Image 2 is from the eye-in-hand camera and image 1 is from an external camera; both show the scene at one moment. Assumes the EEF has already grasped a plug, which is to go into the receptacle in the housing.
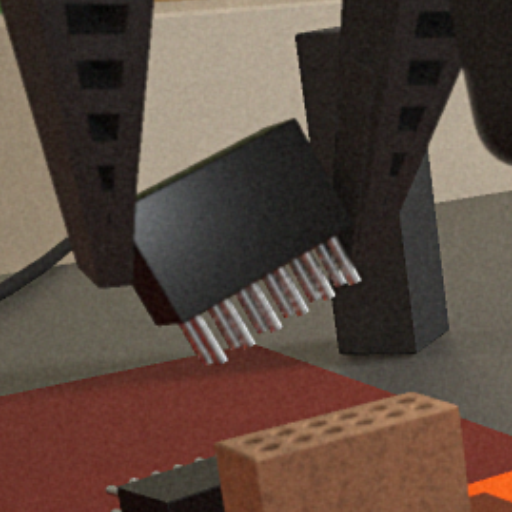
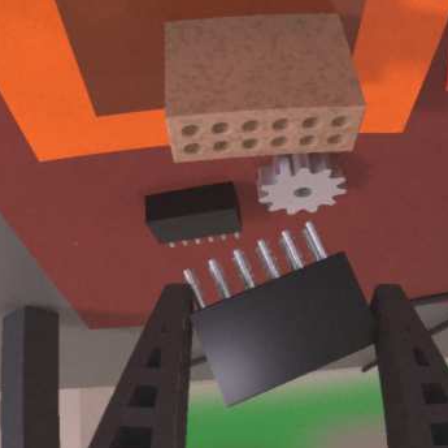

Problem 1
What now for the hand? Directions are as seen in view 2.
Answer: Swing the plug's tail end 17° left and 12° towards the camera, pivoting on its leading end. Move the plug 0.6 cm right and 2.1 cm towards the camera. Then push it straight in.
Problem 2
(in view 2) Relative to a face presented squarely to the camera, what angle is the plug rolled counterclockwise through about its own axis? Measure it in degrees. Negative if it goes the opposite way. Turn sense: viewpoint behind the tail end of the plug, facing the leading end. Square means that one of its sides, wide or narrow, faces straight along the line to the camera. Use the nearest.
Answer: -9
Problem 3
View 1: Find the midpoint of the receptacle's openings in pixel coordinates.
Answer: [338, 422]
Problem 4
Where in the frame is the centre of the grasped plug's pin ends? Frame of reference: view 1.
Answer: [283, 322]
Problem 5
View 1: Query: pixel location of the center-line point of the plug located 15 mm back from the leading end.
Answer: [234, 235]
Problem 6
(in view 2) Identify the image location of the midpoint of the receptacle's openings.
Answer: [266, 135]
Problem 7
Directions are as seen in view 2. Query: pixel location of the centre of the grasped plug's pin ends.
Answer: [249, 249]
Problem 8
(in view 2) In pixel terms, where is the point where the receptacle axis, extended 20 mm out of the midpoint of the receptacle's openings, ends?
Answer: [281, 238]
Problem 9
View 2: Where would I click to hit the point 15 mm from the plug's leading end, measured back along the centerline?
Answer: [279, 319]
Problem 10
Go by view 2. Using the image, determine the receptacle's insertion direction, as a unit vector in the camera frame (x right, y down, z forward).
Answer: [-0.09, -0.94, 0.32]
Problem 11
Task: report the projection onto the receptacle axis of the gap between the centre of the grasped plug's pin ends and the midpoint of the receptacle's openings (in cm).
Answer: 1.2
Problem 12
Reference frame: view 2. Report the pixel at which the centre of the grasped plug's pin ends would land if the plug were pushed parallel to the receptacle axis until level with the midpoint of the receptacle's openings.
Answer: [243, 198]
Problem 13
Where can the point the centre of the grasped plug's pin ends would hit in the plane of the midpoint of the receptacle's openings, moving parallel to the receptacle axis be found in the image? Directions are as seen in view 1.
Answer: [294, 393]
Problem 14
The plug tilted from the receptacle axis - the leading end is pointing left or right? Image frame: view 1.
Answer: Right
